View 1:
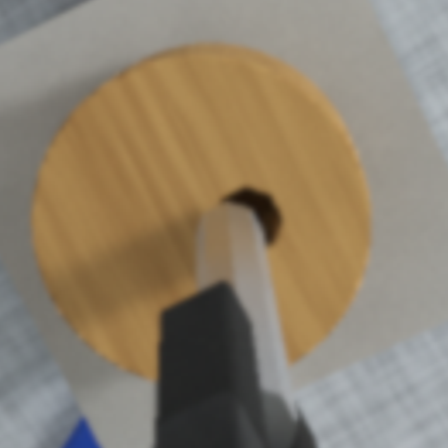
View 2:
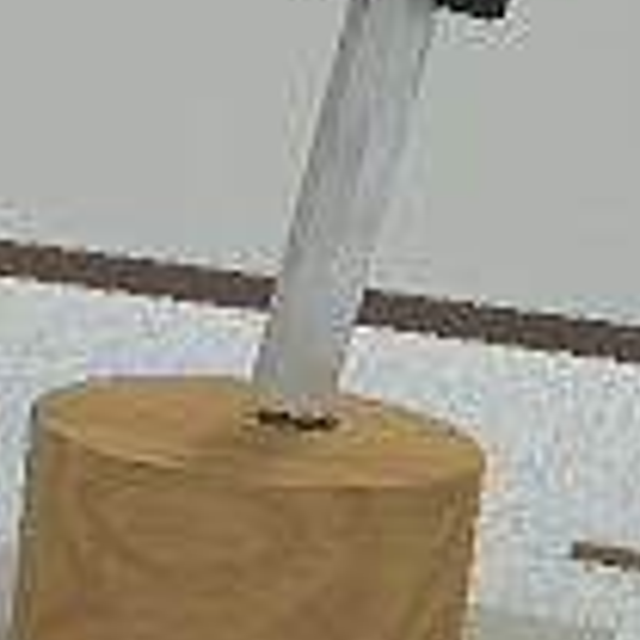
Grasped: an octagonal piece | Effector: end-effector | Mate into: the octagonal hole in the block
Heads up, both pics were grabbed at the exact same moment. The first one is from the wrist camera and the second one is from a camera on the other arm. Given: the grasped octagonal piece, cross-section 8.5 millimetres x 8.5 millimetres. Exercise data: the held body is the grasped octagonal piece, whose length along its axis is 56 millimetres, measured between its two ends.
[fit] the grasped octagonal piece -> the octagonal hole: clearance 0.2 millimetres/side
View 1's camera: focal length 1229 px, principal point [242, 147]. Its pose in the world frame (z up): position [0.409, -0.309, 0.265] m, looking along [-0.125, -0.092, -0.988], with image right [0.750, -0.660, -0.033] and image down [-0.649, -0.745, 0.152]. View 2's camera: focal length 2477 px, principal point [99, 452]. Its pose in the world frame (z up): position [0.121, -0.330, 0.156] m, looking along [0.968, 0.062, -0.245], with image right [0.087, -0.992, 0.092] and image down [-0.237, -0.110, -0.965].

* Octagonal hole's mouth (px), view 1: [247, 221]
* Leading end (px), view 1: [228, 233]
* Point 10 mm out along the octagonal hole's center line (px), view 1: [245, 237]
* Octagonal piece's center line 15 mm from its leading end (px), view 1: [233, 272]
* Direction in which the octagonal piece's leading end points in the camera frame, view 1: [-0.05, -0.27, 0.96]
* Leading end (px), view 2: [288, 403]
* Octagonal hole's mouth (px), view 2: [294, 418]
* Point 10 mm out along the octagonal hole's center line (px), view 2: [304, 327]
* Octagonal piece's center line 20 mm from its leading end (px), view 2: [337, 222]
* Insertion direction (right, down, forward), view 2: [-0.09, 0.97, 0.24]
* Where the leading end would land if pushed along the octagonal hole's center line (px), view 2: [286, 423]
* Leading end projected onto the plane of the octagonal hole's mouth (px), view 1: [229, 229]
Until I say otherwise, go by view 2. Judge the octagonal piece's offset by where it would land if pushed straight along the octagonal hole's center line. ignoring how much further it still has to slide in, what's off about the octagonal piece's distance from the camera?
it's too close
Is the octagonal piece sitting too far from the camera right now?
No
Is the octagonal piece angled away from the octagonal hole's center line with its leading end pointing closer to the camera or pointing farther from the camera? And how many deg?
1° farther
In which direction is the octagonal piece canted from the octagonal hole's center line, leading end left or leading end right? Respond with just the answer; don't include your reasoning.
Left
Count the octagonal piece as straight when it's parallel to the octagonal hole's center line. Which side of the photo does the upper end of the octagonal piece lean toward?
The right.
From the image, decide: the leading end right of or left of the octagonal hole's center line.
Left
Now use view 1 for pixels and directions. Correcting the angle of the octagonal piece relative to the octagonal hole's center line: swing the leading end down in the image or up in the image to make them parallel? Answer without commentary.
Down
